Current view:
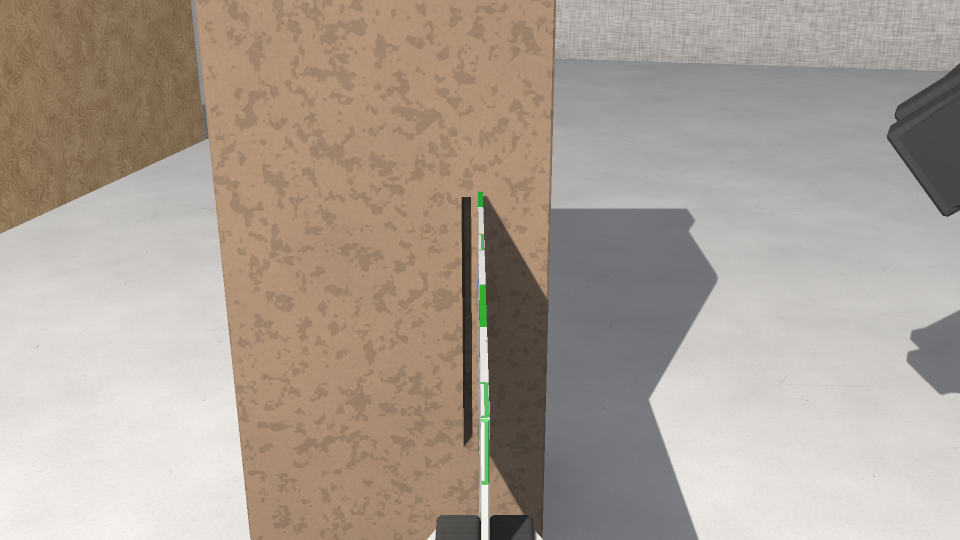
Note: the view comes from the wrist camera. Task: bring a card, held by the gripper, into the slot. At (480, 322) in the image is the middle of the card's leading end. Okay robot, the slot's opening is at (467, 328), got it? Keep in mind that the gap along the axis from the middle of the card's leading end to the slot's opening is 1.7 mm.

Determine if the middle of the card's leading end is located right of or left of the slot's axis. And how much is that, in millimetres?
Right, 2.7 mm

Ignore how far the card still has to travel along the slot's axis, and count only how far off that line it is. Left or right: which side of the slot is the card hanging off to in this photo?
right

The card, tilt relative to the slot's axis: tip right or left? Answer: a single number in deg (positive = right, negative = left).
0

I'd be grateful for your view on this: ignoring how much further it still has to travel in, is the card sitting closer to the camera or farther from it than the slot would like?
closer

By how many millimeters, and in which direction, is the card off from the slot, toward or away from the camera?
2.1 mm toward the camera

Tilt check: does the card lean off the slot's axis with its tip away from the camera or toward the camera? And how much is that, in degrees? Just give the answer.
0°

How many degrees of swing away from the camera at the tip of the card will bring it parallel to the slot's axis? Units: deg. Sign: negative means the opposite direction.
0

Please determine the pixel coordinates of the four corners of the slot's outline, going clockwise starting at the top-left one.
(461, 199), (471, 199), (472, 445), (463, 445)

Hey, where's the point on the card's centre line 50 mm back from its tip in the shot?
(482, 458)

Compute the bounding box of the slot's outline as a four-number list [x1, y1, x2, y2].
[461, 199, 472, 445]

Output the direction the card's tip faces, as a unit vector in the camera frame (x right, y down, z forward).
[-0.01, -0.35, 0.94]

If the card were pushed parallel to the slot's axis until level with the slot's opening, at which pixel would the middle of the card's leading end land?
(480, 318)
